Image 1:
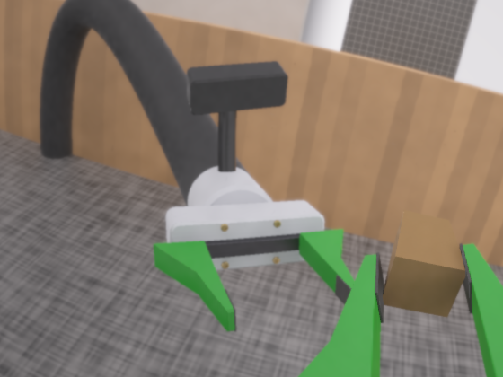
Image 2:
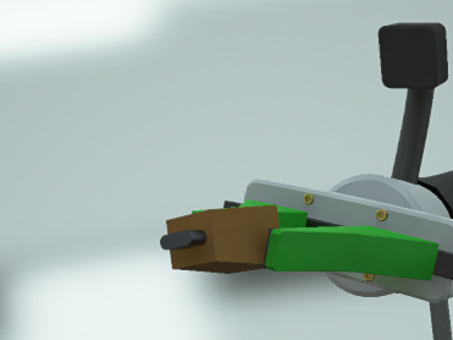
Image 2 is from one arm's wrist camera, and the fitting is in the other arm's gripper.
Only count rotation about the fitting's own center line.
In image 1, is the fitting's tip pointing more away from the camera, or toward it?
Away
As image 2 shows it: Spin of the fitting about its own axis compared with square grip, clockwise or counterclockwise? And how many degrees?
Counterclockwise, 21°
